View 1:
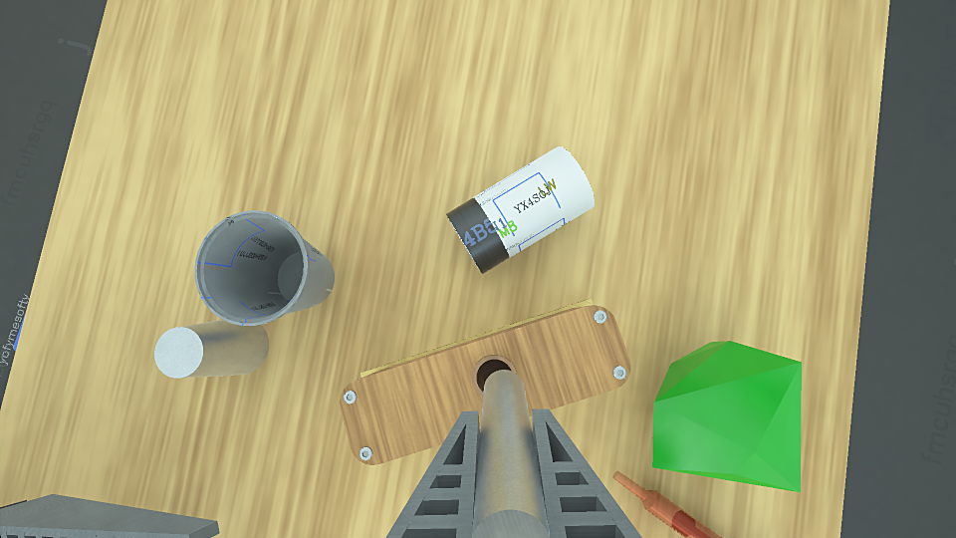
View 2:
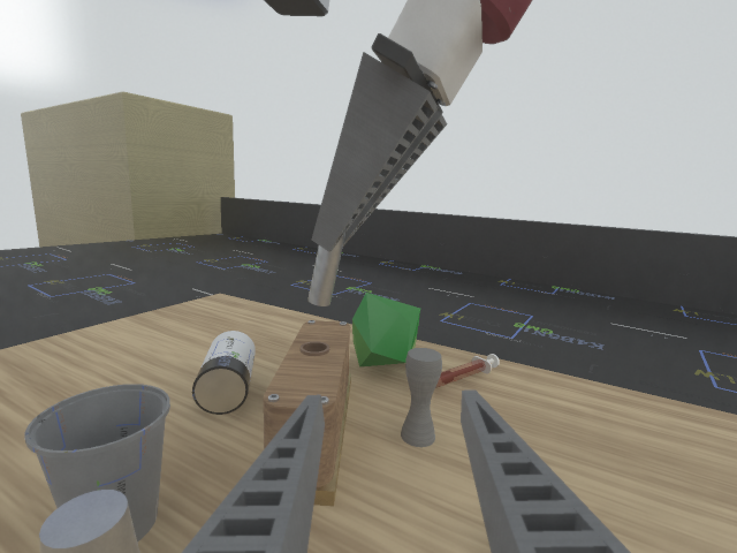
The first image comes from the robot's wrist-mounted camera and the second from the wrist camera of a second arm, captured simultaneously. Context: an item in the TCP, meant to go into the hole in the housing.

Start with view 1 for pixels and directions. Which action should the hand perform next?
Swing the item's back end 11° toward the top of the picture, pivoting on its tip. Shift the item 4 mm left. Then push it straight in.
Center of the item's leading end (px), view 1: (504, 389)
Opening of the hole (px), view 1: (494, 377)
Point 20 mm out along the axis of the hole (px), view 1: (493, 385)
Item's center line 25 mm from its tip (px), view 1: (505, 421)
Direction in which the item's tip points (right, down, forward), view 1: [0.04, -0.09, 1.00]
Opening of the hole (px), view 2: (315, 347)
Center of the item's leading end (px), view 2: (319, 301)
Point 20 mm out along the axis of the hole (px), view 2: (315, 314)
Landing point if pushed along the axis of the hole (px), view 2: (318, 345)
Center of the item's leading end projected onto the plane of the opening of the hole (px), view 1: (503, 378)
